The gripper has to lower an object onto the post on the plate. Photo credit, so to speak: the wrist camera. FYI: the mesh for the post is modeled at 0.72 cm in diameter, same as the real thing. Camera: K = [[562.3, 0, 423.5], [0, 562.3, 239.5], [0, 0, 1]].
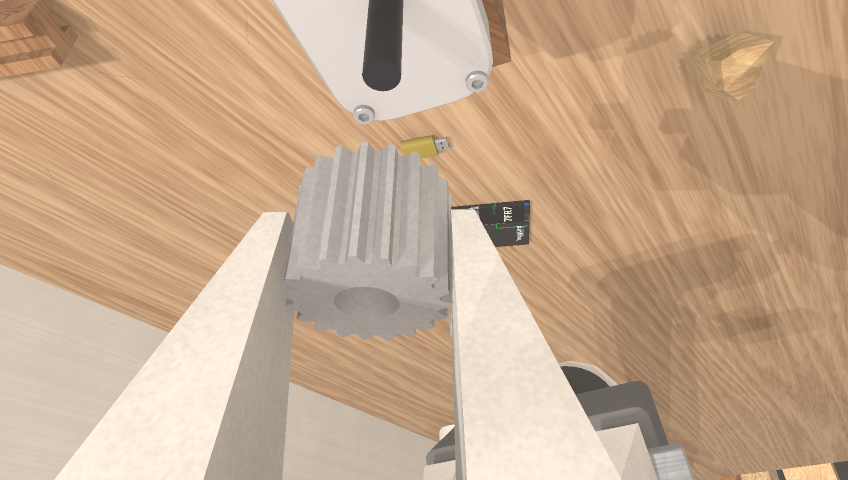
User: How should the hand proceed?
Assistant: Move the object 2.6 mm toward the viewer. Then guide it straight on.
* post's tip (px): x=381, y=75
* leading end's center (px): x=376, y=195
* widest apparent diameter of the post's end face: 39 px
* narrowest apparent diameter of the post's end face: 31 px
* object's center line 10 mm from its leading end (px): x=371, y=246
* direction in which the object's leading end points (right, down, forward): [0.02, -0.82, 0.58]
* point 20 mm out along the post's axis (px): x=376, y=154
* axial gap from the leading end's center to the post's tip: 26.7 mm
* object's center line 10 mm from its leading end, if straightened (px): x=373, y=246
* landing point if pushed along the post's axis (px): x=382, y=87
